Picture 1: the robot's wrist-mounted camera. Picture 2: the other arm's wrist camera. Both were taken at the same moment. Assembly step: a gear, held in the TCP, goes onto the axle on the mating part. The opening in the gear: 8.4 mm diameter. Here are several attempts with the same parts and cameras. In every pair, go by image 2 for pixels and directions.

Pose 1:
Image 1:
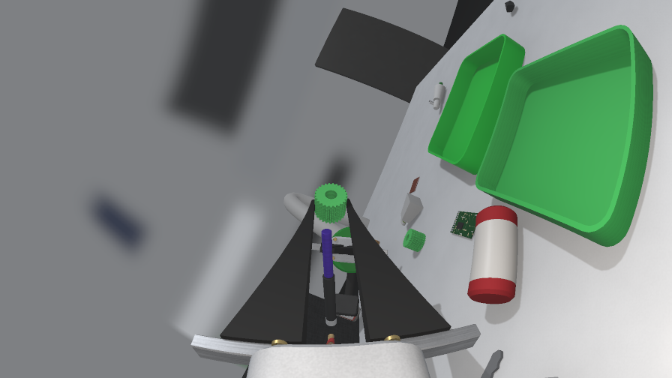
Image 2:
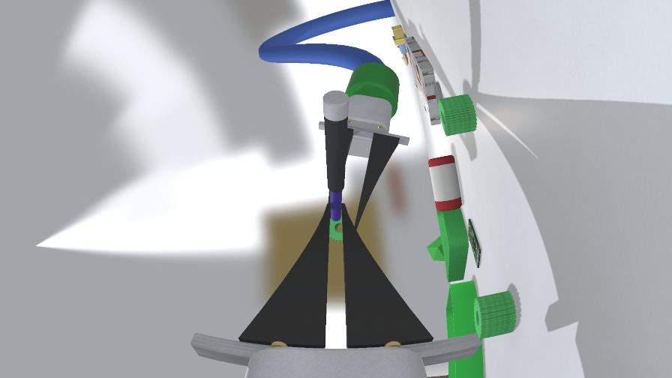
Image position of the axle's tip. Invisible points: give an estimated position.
(335, 217)

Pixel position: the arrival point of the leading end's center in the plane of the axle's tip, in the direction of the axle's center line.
(339, 220)

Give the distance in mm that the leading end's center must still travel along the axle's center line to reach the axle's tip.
15.9 mm

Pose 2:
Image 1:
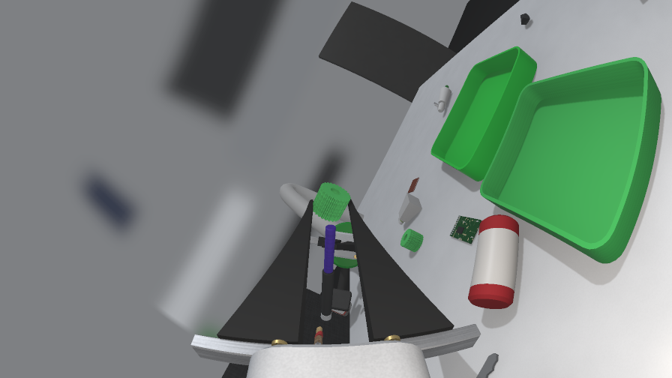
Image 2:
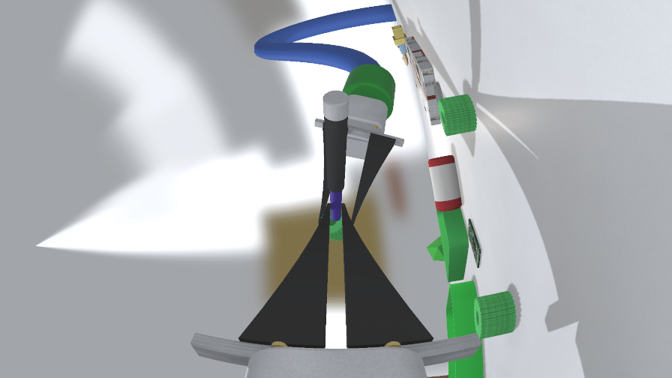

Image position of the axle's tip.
(335, 217)

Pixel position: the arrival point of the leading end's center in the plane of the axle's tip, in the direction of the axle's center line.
(331, 214)

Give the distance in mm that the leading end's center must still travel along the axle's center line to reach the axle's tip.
14.2 mm

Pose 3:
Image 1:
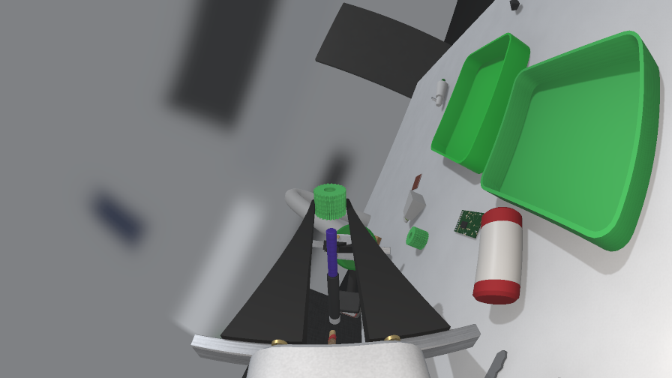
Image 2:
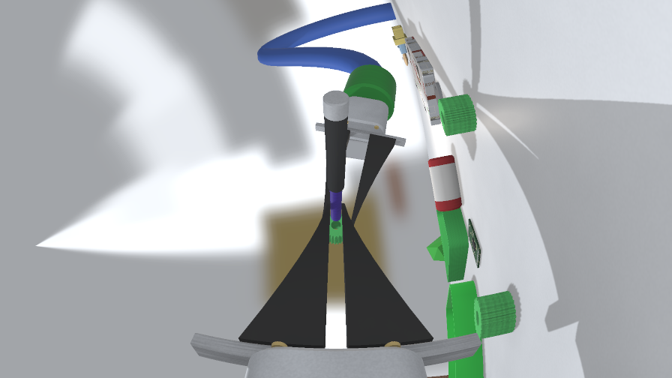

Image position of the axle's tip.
(335, 217)

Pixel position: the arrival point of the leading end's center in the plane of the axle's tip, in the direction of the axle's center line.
(335, 217)

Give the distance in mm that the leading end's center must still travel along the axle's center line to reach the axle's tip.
15.8 mm

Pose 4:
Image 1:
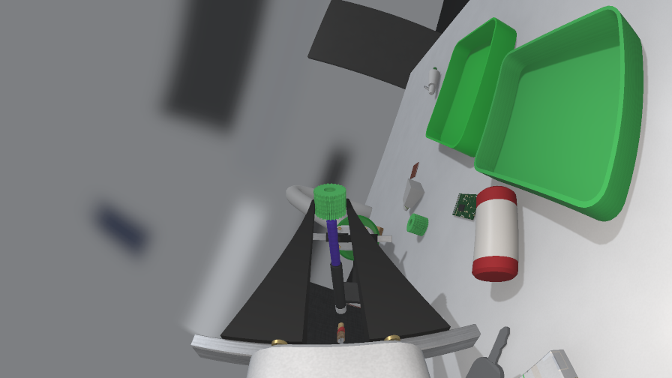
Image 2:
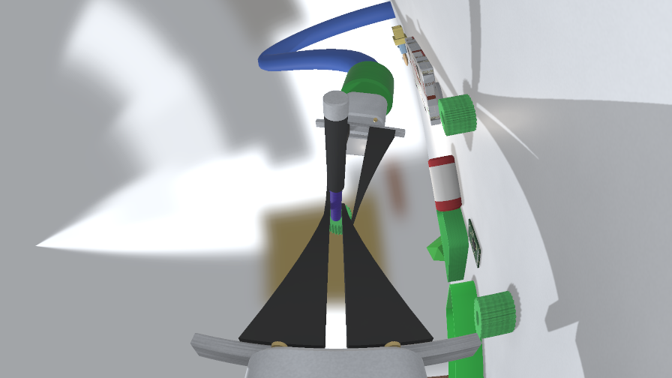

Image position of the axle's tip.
(335, 217)

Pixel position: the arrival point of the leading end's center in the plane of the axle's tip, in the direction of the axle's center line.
(338, 208)

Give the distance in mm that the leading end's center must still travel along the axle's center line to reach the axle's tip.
11.6 mm

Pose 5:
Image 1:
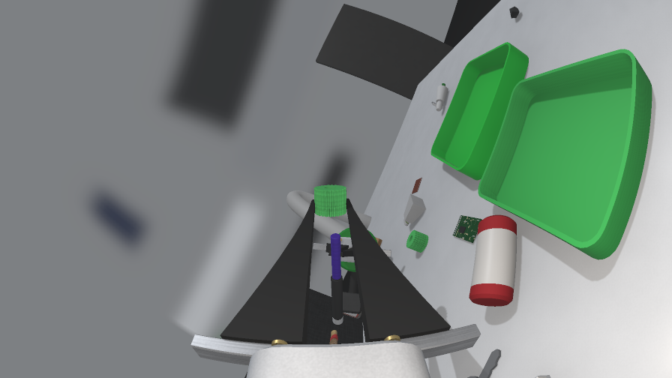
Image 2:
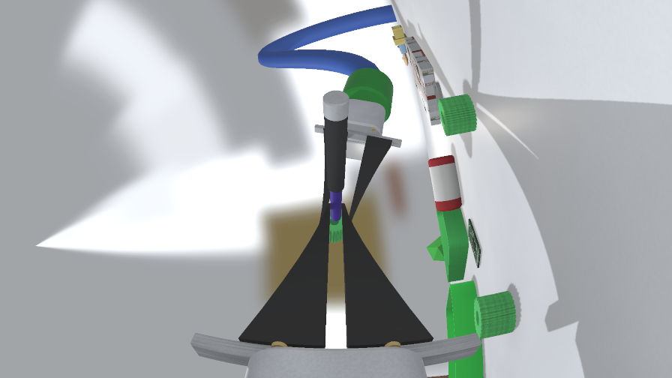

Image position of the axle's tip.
(335, 217)

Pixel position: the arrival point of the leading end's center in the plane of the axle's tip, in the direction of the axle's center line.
(334, 208)

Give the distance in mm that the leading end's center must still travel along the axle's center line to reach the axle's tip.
25.5 mm
